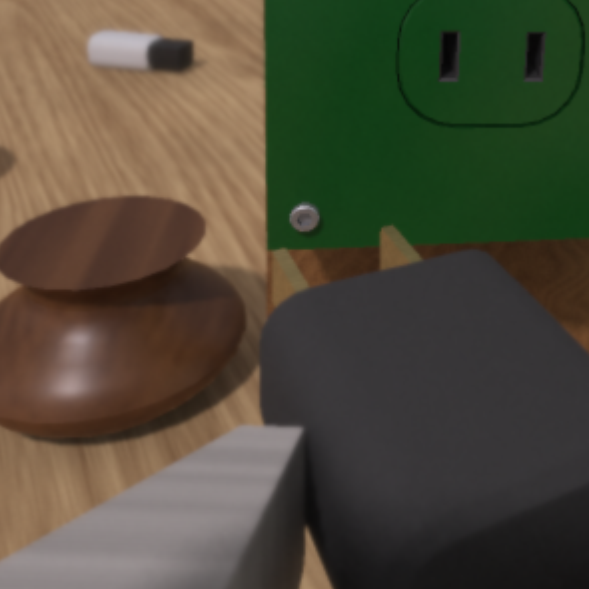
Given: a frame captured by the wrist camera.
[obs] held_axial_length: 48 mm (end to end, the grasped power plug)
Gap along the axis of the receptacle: 28.2 mm
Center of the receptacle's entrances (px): x=492, y=56
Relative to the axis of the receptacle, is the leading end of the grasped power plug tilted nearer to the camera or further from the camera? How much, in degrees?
Nearer, 4°
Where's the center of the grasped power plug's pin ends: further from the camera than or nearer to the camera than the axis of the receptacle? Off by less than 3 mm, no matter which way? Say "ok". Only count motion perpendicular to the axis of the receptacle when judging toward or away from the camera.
Further
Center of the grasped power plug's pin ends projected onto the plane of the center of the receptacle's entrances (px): x=340, y=160
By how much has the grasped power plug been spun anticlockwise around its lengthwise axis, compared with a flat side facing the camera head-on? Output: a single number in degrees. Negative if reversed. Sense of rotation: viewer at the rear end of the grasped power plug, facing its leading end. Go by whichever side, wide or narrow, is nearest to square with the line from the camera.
-29
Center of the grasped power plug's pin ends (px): x=333, y=260
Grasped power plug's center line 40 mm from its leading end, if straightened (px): x=313, y=547
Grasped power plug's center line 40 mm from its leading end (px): x=499, y=501
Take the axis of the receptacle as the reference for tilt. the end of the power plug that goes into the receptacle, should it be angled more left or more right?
right
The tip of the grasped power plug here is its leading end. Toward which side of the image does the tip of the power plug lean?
Left
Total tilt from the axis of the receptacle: 20°
